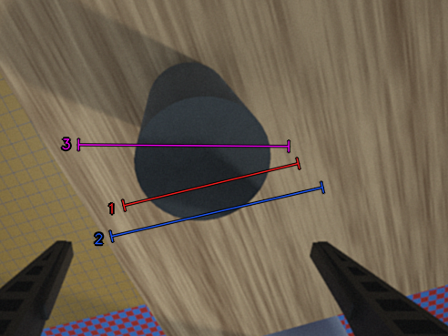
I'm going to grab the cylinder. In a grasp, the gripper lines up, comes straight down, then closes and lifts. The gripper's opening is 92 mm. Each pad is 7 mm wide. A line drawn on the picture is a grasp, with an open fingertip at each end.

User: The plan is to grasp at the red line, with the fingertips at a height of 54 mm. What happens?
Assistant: A finger catches its edge, and pushes it aside.
